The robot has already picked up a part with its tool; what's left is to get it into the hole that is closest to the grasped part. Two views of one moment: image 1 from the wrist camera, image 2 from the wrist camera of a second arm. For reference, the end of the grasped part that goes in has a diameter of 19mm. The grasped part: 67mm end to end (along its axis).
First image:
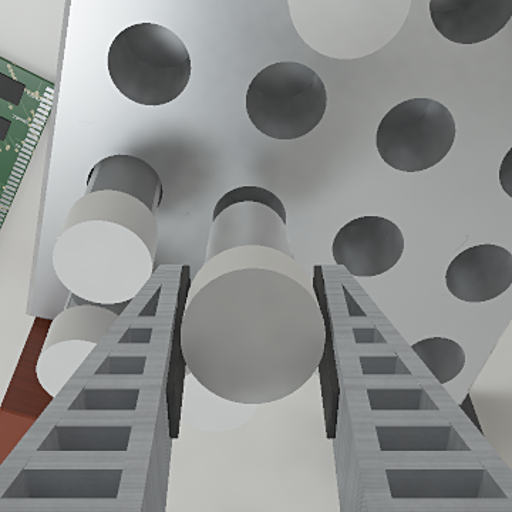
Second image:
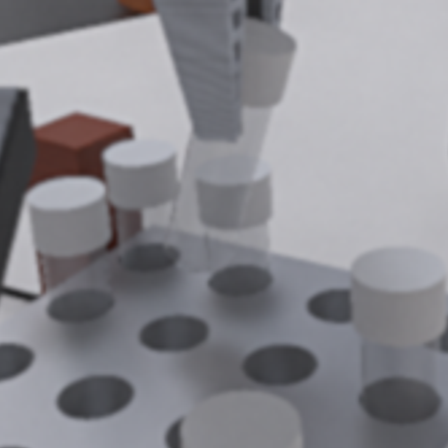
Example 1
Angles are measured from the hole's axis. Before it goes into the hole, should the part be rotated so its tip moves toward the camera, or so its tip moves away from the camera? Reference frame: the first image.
It should be rotated so its tip moves toward the camera.
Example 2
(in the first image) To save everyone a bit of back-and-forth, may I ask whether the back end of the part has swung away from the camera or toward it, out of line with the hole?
Toward
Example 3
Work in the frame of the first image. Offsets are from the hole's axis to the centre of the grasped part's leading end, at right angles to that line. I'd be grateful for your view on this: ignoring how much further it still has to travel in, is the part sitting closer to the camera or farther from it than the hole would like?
closer
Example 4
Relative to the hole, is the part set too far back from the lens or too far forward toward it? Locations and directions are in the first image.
Too far forward toward the lens, 8.9 mm.
